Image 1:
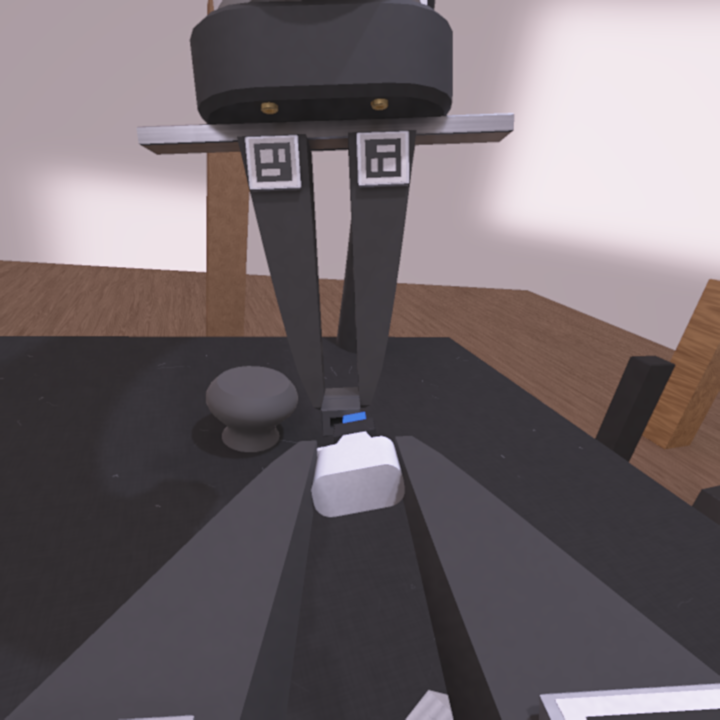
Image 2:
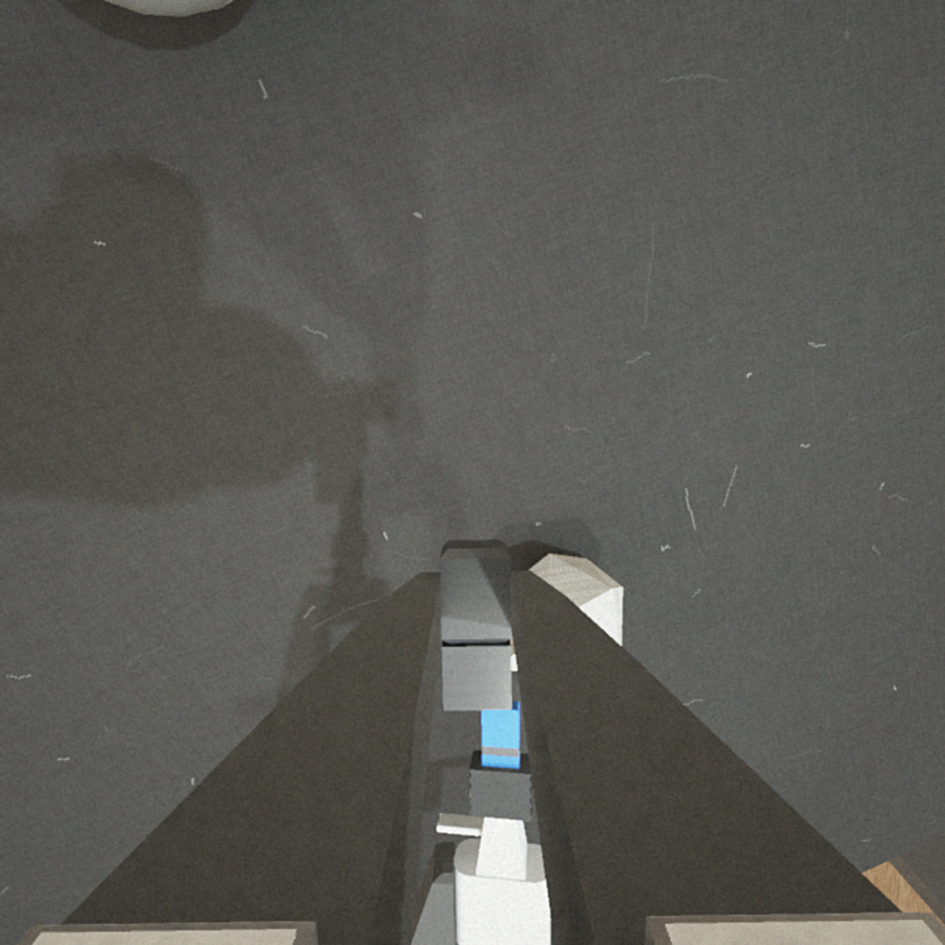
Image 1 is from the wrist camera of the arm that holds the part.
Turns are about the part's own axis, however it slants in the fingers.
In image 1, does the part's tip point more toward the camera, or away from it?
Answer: away
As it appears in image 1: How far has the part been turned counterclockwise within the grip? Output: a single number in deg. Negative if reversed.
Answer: 8.1
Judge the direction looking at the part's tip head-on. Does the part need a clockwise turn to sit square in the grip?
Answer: no
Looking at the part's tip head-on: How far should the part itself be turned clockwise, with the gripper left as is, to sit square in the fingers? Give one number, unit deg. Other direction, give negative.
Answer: -8.1
